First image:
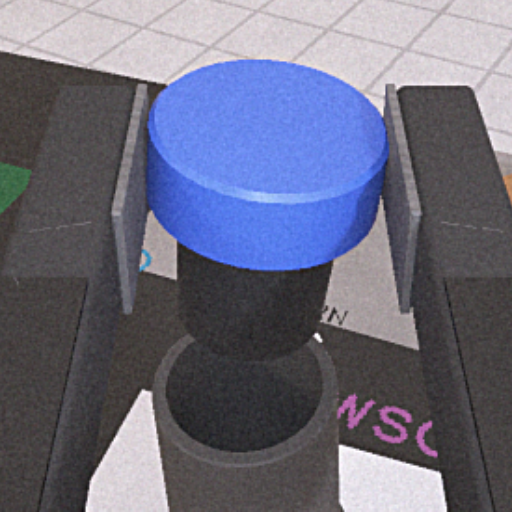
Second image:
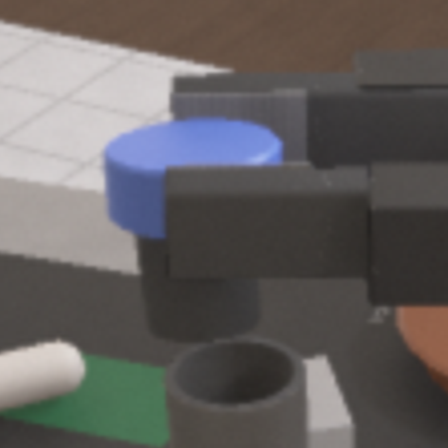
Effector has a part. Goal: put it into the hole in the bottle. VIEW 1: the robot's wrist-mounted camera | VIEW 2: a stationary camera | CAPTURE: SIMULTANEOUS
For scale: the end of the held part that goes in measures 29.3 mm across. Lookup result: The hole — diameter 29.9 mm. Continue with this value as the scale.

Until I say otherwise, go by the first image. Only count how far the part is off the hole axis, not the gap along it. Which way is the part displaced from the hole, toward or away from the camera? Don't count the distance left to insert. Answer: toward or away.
away

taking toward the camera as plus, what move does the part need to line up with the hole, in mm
+6.9 mm

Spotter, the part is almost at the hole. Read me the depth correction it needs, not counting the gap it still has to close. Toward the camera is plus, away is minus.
+6.9 mm

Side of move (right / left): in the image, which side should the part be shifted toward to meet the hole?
Left

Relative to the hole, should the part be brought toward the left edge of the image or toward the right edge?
It should be brought toward the left edge.

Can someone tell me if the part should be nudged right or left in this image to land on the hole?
It should be nudged left.

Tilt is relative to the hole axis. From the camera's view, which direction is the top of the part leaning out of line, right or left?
Right

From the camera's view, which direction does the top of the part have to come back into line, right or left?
Left

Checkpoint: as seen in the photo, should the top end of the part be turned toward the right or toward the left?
left
